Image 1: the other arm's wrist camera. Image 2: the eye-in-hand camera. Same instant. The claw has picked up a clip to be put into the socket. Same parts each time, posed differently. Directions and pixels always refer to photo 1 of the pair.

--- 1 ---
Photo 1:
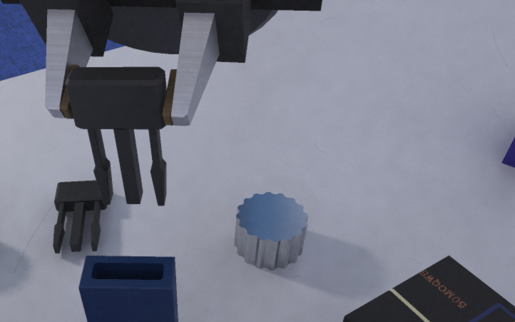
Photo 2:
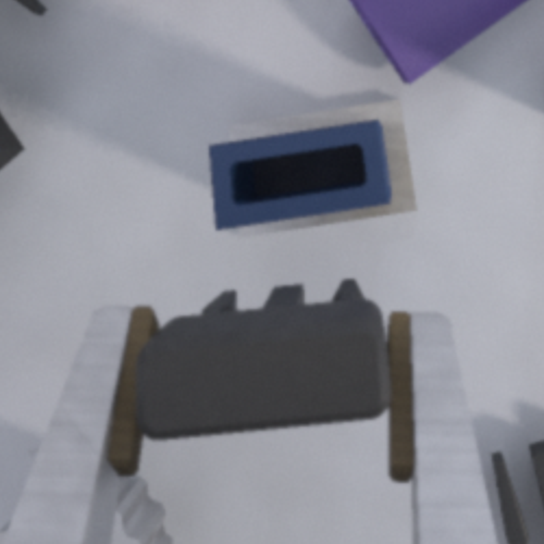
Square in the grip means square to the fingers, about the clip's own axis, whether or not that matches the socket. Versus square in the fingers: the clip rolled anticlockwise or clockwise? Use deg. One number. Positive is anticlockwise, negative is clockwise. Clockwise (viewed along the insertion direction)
6
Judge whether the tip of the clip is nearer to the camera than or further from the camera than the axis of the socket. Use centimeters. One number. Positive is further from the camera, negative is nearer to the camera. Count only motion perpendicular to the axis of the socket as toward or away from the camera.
1.6
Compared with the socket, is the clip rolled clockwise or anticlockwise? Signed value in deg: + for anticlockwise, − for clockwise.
-3
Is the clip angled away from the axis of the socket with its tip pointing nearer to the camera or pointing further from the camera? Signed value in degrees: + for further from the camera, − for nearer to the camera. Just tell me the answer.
-1
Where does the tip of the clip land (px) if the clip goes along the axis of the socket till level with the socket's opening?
(139, 231)

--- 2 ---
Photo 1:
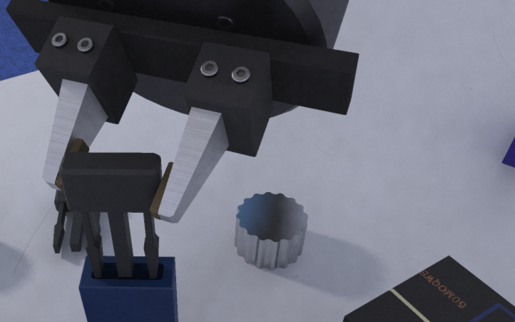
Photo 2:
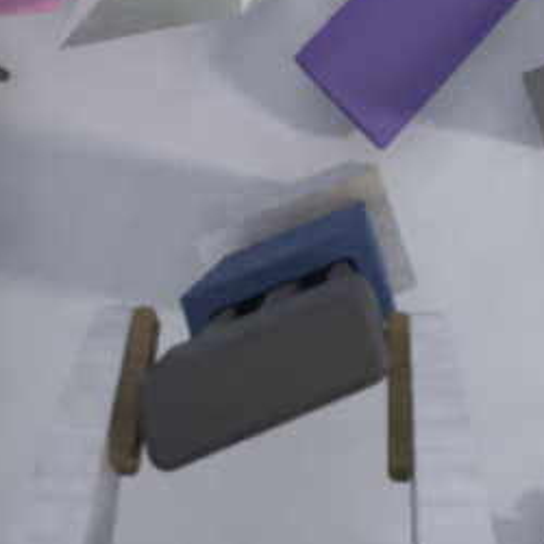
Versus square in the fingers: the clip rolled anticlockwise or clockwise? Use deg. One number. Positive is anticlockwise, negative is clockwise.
21
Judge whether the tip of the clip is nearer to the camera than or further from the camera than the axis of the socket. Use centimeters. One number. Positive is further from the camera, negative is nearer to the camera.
0.0
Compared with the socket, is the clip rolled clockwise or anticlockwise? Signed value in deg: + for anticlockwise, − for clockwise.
0
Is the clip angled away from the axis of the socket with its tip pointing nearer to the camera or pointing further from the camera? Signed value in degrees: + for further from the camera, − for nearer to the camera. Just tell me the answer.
0
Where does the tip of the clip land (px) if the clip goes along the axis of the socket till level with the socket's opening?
(126, 271)
